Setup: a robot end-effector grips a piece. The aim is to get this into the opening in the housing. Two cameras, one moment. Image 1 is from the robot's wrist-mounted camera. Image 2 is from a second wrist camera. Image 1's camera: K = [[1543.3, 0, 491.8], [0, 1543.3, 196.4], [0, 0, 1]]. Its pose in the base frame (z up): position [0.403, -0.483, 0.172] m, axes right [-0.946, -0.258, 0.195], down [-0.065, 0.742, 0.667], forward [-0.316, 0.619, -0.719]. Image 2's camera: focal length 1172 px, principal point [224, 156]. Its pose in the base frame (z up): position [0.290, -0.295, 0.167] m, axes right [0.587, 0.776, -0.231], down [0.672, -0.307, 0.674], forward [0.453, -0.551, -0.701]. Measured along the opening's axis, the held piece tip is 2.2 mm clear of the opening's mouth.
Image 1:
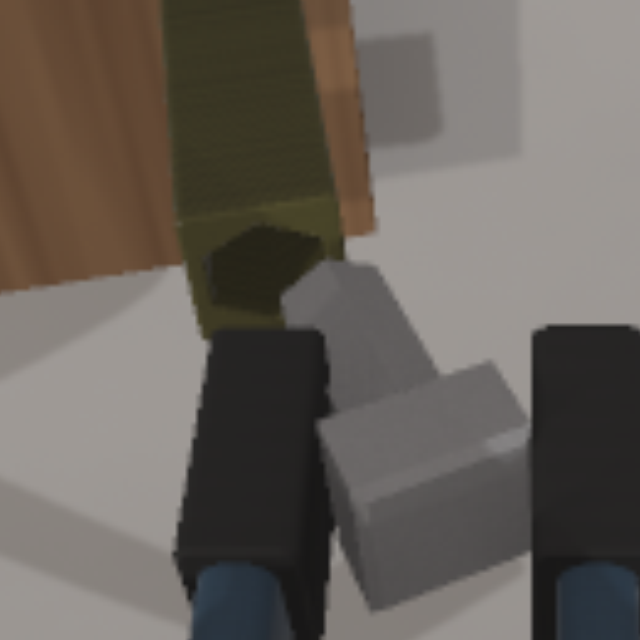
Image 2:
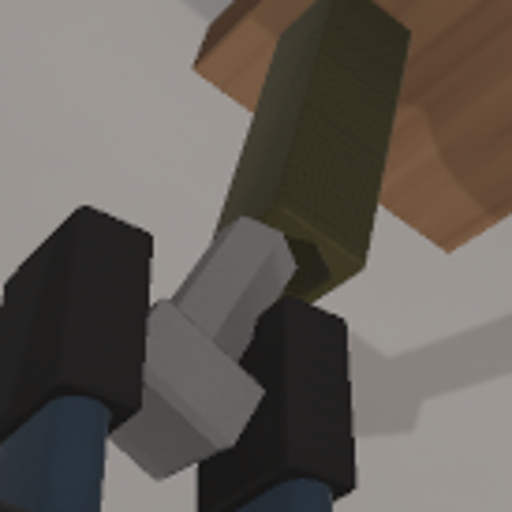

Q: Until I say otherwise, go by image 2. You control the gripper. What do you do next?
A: Tilt the piece's back end 13° right, pivoting on its tip. Shift the piece 4 mm right and 5 mm to the far side. Then slide it straight in.
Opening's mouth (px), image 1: [268, 273]
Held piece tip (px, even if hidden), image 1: [330, 298]
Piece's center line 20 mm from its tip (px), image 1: [404, 436]
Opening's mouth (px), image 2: [283, 265]
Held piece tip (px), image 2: [259, 247]
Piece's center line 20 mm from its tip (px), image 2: [187, 353]
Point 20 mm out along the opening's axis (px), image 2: [251, 387]
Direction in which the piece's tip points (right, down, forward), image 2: [0.44, -0.57, 0.69]
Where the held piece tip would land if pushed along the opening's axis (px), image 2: [262, 235]
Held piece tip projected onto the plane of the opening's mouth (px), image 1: [327, 283]
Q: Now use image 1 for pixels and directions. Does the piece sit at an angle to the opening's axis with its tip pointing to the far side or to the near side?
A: Far side
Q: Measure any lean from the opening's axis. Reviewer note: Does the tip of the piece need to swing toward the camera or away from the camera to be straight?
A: The tip needs to swing 5° toward the camera.
